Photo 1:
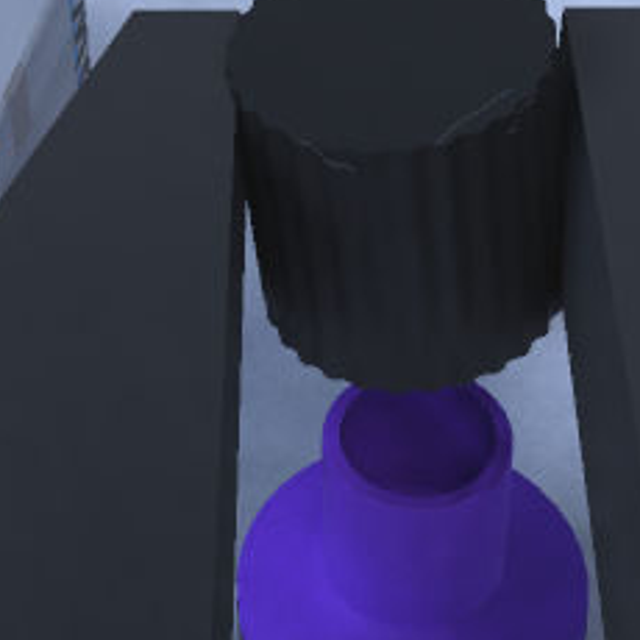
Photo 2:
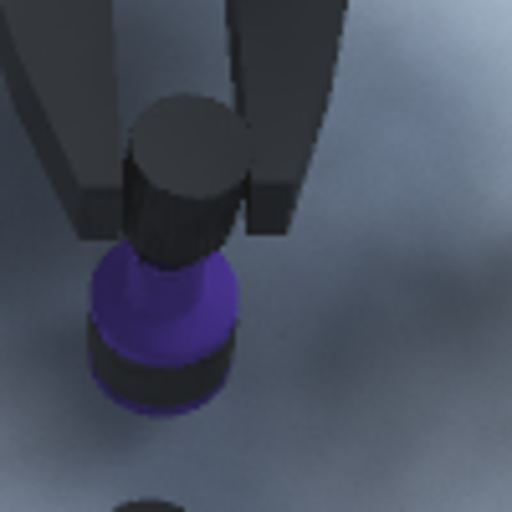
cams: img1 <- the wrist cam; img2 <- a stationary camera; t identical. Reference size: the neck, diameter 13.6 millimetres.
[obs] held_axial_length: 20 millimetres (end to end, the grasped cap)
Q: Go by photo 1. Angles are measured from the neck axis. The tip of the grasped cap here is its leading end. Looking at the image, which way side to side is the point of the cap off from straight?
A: Right

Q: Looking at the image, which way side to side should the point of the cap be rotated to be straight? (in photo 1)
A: Left

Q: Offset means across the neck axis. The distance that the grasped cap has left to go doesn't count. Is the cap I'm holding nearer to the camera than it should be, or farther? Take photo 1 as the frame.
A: It's farther than it should be.

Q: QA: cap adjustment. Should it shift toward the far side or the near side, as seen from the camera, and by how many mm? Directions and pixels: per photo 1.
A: Near side, 2.1 mm
